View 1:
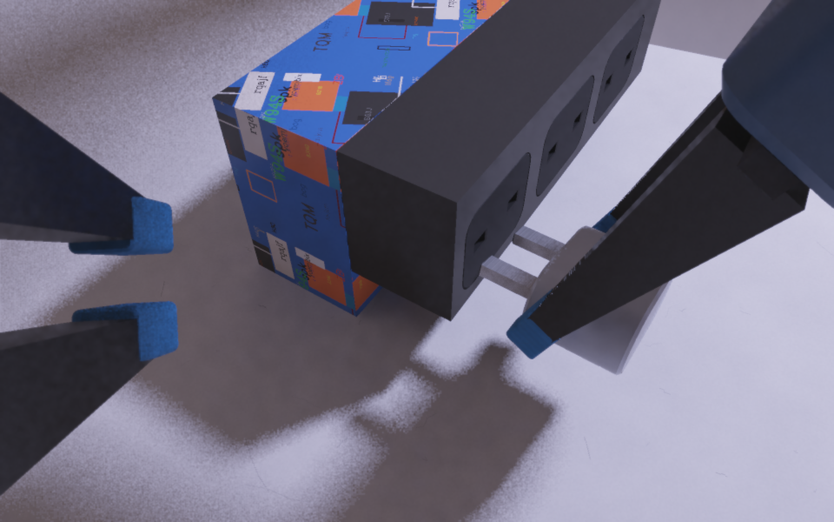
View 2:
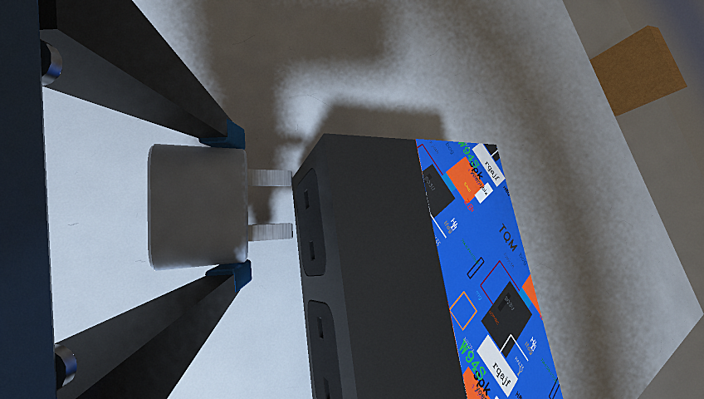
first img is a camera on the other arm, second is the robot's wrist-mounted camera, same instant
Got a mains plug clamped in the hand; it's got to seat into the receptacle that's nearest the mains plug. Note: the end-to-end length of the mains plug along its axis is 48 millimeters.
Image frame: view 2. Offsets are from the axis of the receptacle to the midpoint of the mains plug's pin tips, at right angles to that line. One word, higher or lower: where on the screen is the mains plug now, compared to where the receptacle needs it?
higher

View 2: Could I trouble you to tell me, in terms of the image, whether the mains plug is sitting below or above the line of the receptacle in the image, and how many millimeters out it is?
Above, 9 mm

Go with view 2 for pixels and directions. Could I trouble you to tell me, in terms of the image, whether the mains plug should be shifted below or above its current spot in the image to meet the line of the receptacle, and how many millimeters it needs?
Below, 9 mm

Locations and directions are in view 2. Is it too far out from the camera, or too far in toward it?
Too far out from the camera, 3 mm.

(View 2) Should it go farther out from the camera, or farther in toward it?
Farther in toward the camera, 3 mm.

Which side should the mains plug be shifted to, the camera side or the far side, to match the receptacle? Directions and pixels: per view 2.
The camera side, 3 mm.
